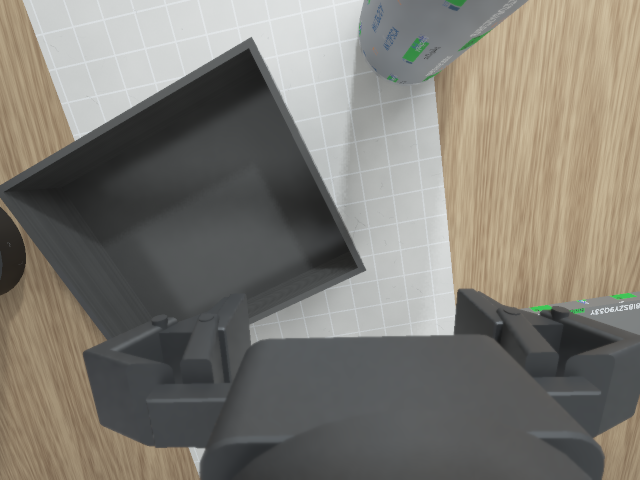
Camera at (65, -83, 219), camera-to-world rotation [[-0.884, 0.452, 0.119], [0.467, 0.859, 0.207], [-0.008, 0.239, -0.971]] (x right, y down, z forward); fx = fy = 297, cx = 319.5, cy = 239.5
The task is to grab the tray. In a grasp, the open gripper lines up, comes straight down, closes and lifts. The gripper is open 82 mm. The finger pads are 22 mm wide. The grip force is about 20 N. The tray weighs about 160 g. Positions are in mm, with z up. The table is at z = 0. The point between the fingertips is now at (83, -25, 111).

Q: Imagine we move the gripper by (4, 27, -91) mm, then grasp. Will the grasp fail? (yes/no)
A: yes

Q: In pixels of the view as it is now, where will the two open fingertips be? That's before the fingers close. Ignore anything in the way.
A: (294, 290) and (408, 287)

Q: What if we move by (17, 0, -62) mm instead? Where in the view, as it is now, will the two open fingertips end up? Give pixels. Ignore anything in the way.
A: (249, 282) and (383, 279)

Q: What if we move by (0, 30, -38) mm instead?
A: (293, 330) and (444, 327)

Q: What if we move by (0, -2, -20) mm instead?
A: (257, 295) and (433, 291)

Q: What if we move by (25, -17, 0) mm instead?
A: (175, 314) and (380, 309)
